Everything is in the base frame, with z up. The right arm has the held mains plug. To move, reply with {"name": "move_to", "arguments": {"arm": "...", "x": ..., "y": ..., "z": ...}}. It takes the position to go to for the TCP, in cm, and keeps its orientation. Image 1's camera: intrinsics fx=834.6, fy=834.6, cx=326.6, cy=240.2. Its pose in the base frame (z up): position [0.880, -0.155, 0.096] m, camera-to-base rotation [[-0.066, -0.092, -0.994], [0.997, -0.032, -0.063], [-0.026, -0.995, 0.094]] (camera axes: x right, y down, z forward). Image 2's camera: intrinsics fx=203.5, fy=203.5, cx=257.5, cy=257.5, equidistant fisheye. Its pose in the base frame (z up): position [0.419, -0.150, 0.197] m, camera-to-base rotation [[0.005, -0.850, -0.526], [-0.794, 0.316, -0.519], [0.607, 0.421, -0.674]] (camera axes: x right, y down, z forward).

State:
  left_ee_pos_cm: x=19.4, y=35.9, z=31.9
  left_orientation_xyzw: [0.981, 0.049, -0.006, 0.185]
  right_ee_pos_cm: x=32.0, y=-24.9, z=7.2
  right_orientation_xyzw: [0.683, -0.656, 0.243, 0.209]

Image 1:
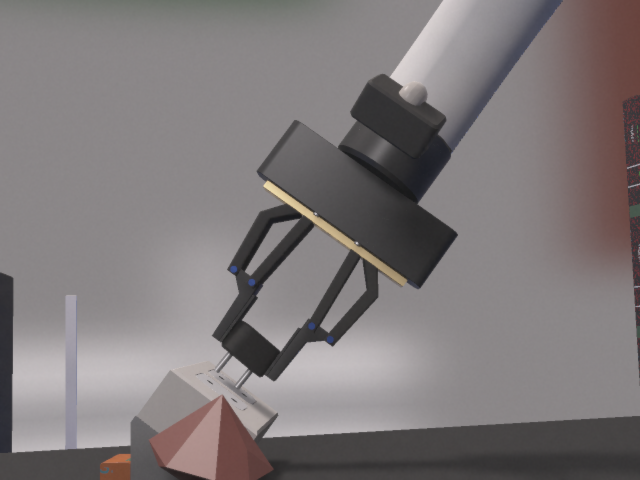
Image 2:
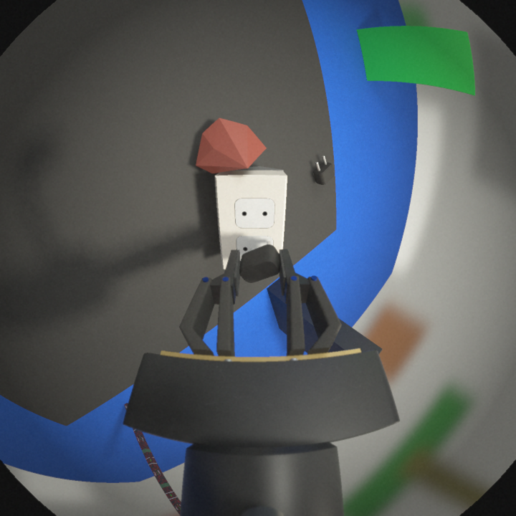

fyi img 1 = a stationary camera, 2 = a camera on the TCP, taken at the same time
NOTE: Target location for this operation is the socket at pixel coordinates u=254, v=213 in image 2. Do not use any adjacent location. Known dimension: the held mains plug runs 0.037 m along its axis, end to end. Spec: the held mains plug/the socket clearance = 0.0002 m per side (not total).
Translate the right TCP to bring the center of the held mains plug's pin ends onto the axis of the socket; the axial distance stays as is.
{"name": "move_to", "arguments": {"arm": "right", "x": 35.3, "y": -24.4, "z": 6.8}}
